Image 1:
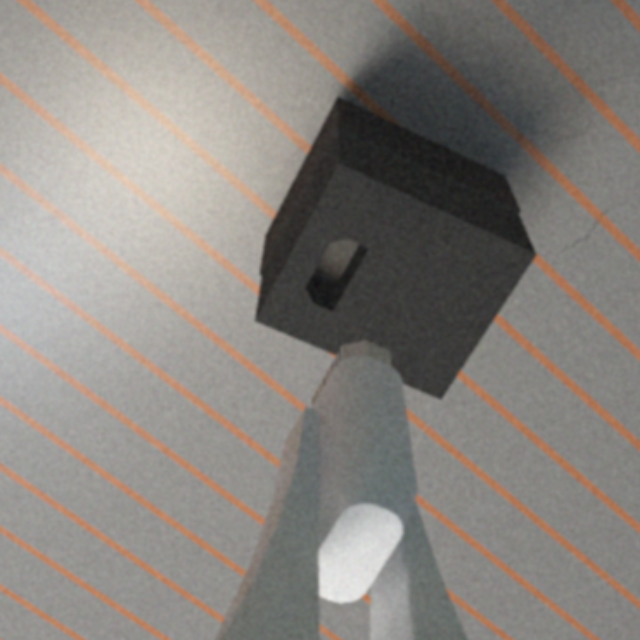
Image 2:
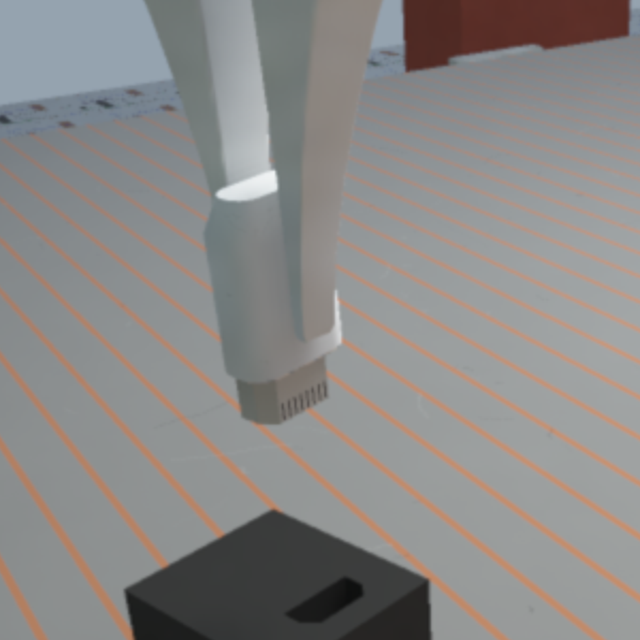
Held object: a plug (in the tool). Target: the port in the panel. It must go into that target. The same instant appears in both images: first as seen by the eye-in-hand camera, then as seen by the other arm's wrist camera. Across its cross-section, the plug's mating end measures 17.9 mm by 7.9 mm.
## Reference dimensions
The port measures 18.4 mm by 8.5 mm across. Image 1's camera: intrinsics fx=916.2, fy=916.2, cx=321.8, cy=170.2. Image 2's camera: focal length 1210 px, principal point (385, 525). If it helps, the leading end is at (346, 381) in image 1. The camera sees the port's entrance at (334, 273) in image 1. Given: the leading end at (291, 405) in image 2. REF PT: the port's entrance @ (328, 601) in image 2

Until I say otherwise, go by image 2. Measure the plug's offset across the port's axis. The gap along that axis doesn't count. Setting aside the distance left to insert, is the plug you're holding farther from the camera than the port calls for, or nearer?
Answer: Nearer
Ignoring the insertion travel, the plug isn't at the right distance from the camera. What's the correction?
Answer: Move it farther from the camera.
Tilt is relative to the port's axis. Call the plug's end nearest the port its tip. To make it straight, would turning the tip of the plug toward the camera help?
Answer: Yes
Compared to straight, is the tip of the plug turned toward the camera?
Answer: No
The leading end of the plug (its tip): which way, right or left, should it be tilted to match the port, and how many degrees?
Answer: Left, 2°
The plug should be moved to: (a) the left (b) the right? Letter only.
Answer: b
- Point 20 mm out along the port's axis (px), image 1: (334, 320)
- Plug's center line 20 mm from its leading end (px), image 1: (349, 451)
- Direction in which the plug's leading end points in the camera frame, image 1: [0.00, -0.34, 0.94]
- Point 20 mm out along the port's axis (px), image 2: (321, 519)
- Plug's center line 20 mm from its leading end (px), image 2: (278, 306)
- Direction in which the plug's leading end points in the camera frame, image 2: [0.07, 0.83, 0.55]
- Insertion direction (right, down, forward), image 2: [0.05, 0.86, 0.51]
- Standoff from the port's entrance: 47.4 mm
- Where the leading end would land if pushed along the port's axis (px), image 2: (312, 612)
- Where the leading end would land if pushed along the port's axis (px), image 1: (343, 255)
